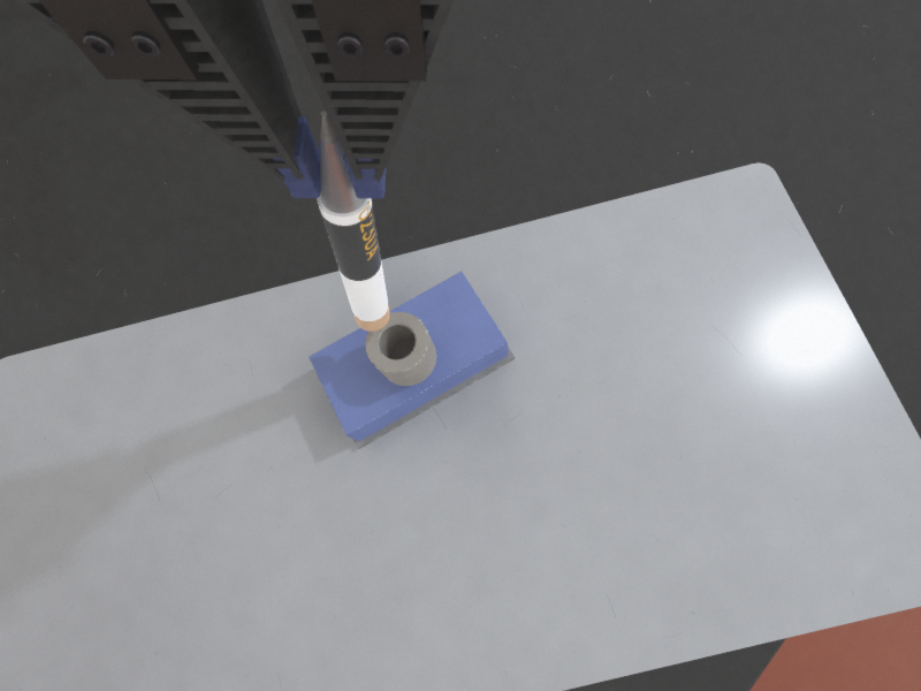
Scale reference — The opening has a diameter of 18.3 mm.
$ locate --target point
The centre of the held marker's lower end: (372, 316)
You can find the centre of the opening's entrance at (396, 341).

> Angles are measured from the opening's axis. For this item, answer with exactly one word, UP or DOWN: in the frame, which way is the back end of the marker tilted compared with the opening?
UP

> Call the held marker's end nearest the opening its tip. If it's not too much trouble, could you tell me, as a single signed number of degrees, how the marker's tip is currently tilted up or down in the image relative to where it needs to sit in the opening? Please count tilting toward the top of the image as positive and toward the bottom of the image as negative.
-4°

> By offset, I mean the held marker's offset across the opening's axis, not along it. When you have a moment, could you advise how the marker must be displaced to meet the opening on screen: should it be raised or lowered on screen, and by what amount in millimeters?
Lowered, 8.9 mm

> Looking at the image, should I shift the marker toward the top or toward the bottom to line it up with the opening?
Shift it toward the bottom of the image.

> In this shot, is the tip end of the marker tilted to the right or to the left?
It's tilted to the left.

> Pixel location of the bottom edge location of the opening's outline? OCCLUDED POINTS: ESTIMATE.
(395, 359)

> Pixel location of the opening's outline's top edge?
(397, 324)

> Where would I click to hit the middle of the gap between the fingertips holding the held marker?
(340, 179)

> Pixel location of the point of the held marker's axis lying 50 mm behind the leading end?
(359, 260)

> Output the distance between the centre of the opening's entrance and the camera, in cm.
24.6 cm

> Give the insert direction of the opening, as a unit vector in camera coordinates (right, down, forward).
[0.10, 0.31, 0.94]

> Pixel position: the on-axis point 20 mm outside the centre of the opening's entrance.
(386, 327)

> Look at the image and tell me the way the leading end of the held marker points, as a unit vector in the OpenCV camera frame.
[-0.06, 0.38, 0.92]

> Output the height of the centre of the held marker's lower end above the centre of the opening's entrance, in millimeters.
12.3 mm

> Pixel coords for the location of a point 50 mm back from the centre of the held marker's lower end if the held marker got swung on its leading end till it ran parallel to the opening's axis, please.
(337, 267)

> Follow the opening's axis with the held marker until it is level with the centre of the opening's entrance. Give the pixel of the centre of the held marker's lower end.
(379, 325)
